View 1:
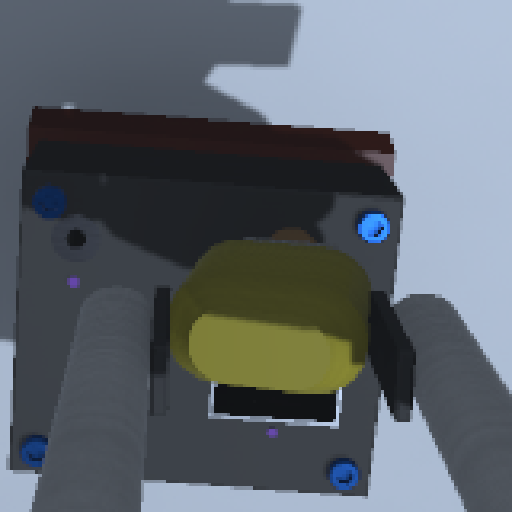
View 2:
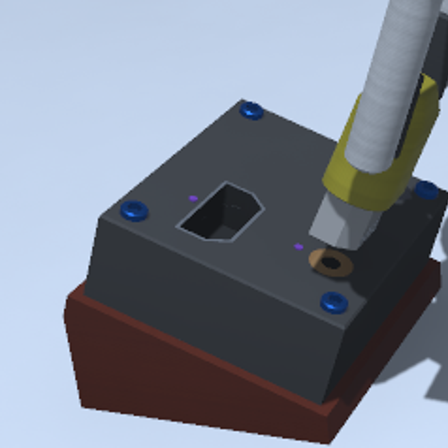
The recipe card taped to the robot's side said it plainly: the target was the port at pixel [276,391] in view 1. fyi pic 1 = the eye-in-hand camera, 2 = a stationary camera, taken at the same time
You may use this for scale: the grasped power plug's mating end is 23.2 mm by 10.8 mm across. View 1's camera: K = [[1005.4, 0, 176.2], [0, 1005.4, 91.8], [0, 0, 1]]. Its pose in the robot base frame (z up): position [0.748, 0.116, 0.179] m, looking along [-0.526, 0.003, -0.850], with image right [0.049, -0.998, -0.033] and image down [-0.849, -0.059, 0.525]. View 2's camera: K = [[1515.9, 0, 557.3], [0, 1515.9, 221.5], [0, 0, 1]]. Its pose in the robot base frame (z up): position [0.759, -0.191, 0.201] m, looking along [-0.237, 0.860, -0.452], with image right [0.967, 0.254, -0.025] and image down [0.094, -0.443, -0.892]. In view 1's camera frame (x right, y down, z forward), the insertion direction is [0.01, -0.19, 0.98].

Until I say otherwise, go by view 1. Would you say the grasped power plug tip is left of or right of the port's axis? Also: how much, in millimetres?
Right, 7.2 mm
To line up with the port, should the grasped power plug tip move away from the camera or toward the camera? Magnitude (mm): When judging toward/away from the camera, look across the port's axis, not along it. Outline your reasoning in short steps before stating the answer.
View 1: leading end at (289, 270), port at (276, 391)
View 2: leading end at (344, 230), port at (224, 214)
Let g be the gap along the axis, d the offset away from view 1's camera, and s the offset to the right in view 1
s ≈ 7.2 mm
In view 1 it looks -19.9 mm out along the axis: 0.47 g + 0.88 d - 0.03 s = -19.9
In view 2 it looks 2.9 mm out along the axis: 0.83 g + 0.02 d - 0.56 s = 2.9
Solving: g = 9.0 mm, d = -27.2 mm
Answer: Away, 27.2 mm
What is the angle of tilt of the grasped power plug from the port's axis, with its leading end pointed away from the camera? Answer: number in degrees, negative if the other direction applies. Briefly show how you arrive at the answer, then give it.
Leading end at (289, 270)
30 mm back along its center line: (266, 327)
If it were straight, that would be at (310, 344)
The difference has a component of 22.8 px toward the camera
At about 6.3 px/mm, that's 22.8 / 6.3 = 3.6 mm
Its rear end leans asin(3.6 / 30) = 7° that way, so its leading end points away from the camera
Answer: +7
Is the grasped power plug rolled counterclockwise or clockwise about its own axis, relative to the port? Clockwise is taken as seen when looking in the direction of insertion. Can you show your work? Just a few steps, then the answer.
Across its leading end, its midline runs from (224, 264) to (355, 276)
Matched to the port, that would run from (225, 260) to (355, 279)
So it's rolled about 3° counterclockwise
Answer: Counterclockwise
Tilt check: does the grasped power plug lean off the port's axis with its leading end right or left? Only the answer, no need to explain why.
Right
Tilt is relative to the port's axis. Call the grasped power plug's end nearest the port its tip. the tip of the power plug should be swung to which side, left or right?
left
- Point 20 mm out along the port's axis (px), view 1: (287, 448)
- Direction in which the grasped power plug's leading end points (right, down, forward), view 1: [0.22, -0.12, 0.97]
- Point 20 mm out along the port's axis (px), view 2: (242, 143)
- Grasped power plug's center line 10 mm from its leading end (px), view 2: (360, 193)
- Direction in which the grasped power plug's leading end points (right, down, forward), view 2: [-0.42, 0.85, 0.32]
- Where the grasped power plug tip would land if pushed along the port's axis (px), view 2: (334, 261)
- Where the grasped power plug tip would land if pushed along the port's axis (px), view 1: (284, 252)
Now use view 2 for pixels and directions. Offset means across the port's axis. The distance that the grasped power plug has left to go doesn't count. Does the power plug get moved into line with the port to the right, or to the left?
left
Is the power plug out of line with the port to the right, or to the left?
right
